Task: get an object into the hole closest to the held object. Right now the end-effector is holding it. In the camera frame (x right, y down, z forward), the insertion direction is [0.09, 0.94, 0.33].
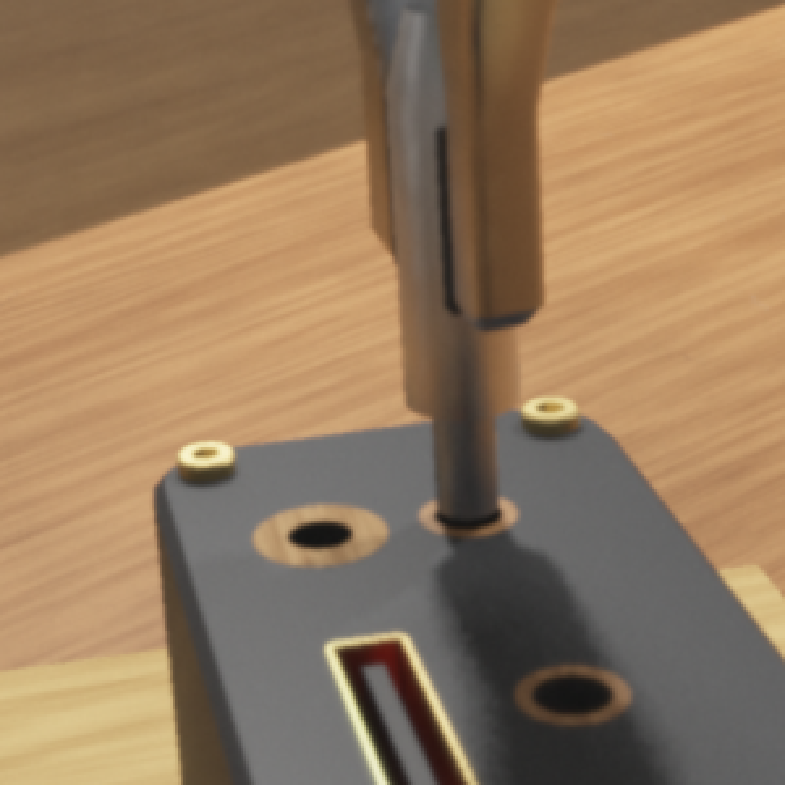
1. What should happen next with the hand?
It's lined up and straight, so slide it straight in.
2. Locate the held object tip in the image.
[468, 513]
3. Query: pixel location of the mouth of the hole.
[468, 515]
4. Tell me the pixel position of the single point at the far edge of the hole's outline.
[467, 500]
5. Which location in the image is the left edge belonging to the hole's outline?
[433, 516]
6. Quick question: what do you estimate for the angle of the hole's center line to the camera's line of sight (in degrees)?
63.9
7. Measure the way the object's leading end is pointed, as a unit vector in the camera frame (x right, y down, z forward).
[0.09, 0.94, 0.33]
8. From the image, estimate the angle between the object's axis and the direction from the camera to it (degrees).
63.9
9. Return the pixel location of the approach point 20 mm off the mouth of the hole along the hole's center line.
[457, 301]
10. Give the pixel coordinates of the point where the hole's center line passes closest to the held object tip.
[468, 513]
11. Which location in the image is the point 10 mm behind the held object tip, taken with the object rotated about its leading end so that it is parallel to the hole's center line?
[463, 408]
